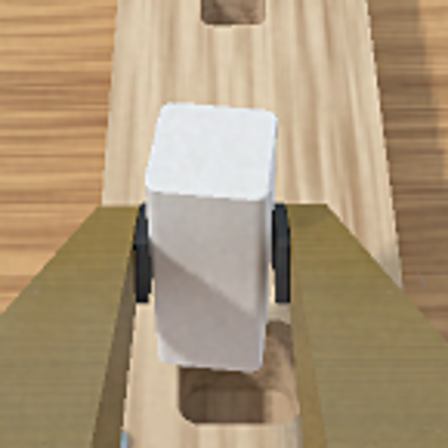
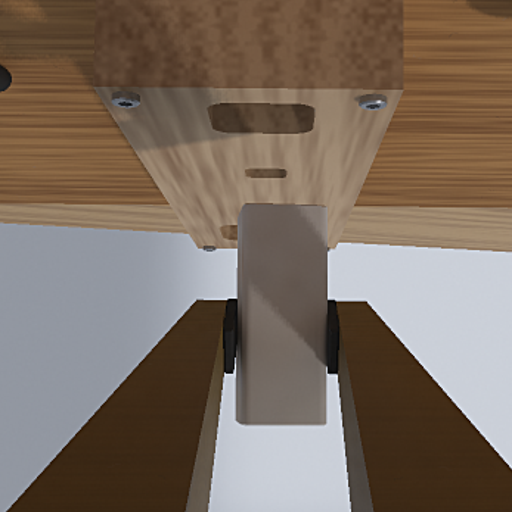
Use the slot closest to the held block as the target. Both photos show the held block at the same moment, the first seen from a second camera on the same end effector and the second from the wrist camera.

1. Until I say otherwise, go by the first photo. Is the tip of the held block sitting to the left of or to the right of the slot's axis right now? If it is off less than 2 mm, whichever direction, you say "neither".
Left
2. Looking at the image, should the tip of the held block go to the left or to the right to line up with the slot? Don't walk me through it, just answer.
Right
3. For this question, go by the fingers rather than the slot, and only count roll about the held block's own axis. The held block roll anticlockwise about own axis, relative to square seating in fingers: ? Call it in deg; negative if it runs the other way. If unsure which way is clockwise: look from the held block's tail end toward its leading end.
-7
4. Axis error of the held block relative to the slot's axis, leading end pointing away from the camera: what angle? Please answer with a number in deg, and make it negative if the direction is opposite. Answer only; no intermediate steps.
0
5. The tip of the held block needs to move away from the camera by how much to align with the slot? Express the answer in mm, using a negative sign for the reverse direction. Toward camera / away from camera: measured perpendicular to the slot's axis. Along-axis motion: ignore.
4.5
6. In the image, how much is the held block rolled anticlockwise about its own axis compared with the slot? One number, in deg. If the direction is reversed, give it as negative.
-7
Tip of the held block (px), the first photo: [214, 325]
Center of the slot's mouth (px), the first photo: [239, 370]
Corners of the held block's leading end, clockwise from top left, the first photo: [171, 279], [270, 289], [260, 374], [156, 363]
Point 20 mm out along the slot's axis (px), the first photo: [240, 309]
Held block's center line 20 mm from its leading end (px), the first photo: [214, 254]
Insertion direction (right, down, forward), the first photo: [0.00, 0.65, 0.76]
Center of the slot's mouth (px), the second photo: [262, 119]
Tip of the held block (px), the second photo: [281, 211]
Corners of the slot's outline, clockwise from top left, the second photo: [205, 102], [316, 103], [312, 133], [213, 133]
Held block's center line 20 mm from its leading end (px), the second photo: [280, 304]
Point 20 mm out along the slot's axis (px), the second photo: [261, 208]
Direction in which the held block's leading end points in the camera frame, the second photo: [0.01, -1.00, 0.09]
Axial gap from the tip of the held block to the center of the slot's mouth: 21.5 mm
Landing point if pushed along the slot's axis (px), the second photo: [282, 113]
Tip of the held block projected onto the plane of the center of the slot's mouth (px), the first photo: [215, 391]
